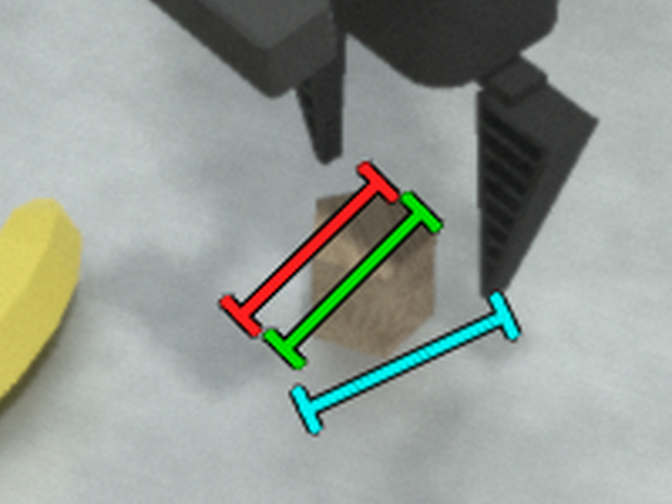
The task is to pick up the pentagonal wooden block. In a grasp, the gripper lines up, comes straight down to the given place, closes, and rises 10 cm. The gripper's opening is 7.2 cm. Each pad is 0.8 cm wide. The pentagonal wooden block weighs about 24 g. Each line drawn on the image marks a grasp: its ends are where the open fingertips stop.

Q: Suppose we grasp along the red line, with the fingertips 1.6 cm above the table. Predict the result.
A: A finger catches its edge, and pushes it aside.
